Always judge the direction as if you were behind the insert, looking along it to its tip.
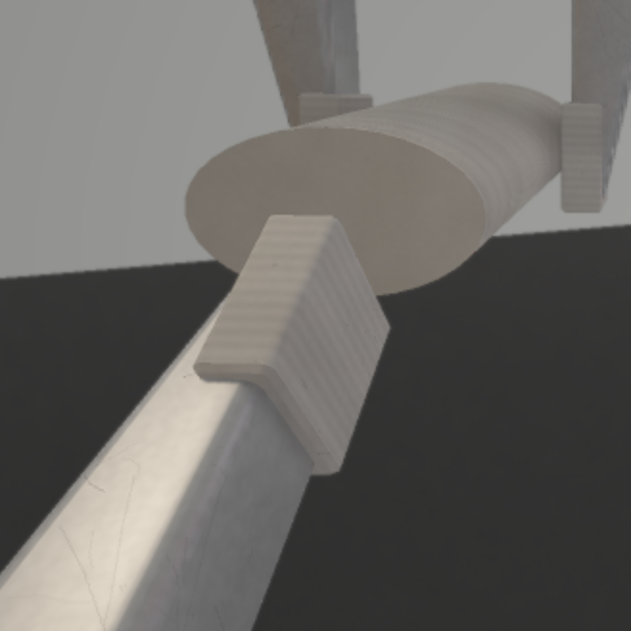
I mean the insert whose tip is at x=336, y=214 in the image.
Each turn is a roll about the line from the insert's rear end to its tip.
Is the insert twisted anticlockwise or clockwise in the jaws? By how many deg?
2 degrees clockwise
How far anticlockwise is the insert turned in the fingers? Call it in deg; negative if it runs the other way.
-2
